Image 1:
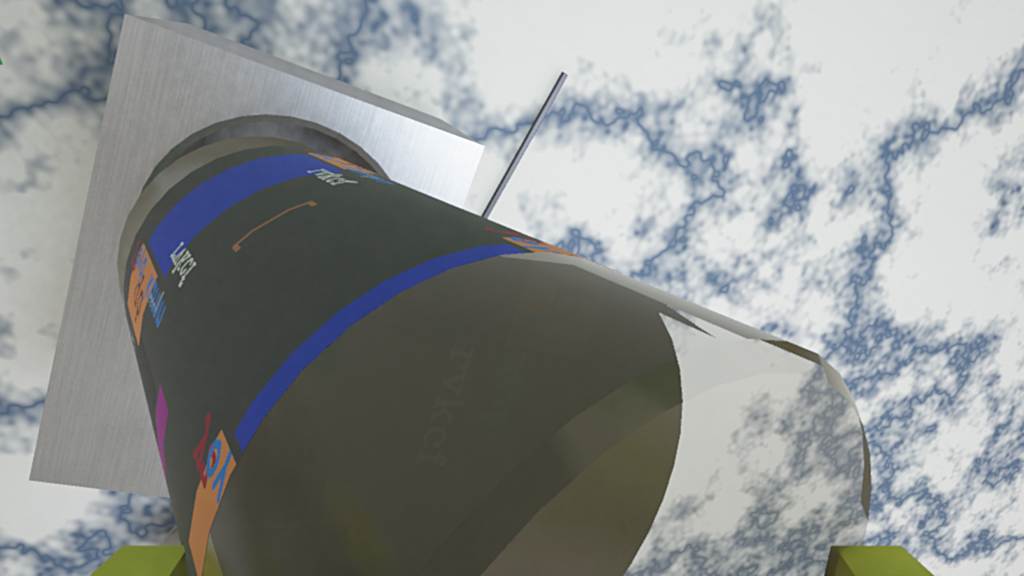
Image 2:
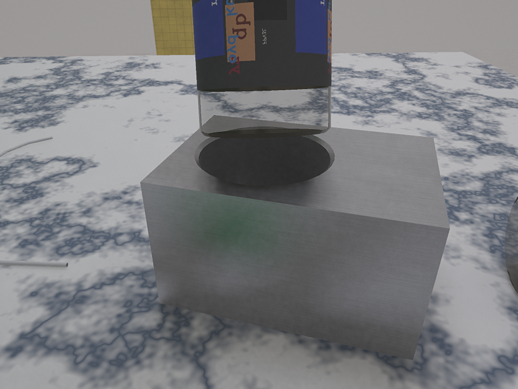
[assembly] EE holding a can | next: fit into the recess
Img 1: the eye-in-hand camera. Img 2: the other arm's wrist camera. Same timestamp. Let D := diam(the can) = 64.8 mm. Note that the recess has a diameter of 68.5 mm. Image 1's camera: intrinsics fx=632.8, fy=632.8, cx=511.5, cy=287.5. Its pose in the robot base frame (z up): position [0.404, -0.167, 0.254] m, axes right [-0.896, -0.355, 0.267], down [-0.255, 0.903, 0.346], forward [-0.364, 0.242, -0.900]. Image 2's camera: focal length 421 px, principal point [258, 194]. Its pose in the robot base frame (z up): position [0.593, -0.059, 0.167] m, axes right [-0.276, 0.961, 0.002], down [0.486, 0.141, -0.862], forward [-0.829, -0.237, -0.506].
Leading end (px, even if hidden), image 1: [263, 262]
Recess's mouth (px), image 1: [280, 248]
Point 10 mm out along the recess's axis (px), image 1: [277, 259]
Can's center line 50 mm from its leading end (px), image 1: [326, 330]
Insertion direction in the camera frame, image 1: [-0.27, -0.35, 0.90]
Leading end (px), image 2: [265, 132]
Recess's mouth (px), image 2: [264, 152]
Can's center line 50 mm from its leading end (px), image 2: [262, 26]
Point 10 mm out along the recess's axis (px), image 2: [264, 134]
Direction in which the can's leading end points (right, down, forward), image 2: [0.03, 0.98, 0.21]
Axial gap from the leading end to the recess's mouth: 12.1 mm
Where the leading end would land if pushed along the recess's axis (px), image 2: [265, 154]
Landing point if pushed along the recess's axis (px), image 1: [267, 249]
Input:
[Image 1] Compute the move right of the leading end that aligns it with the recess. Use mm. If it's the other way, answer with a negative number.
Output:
+3.2
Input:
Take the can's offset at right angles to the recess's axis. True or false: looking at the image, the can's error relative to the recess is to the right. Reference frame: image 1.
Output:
False
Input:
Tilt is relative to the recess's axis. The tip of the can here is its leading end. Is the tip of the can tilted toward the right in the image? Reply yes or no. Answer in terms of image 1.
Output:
no
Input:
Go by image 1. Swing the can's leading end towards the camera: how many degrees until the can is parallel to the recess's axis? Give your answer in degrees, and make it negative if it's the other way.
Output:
+6
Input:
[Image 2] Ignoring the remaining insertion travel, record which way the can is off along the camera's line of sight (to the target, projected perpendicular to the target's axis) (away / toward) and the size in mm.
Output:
Toward, 3.4 mm
